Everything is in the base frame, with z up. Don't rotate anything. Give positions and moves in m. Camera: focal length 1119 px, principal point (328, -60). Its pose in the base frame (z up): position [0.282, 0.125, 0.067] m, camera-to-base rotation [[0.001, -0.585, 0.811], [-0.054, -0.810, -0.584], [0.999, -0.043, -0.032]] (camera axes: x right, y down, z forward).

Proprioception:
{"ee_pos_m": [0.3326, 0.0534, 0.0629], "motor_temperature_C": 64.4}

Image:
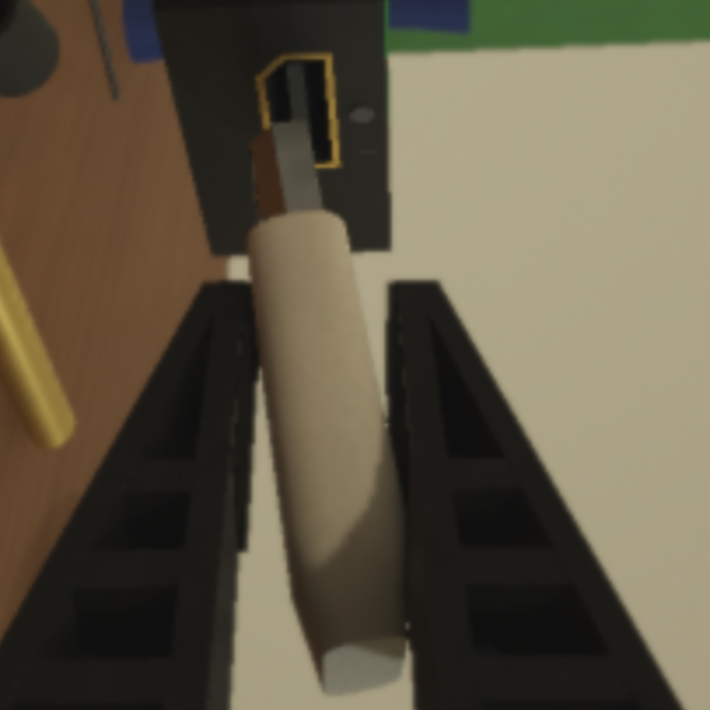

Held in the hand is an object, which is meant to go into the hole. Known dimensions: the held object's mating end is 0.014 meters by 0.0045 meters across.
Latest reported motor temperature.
64.4 C
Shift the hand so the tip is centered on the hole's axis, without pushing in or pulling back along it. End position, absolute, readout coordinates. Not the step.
[0.3325, 0.0540, 0.0645]
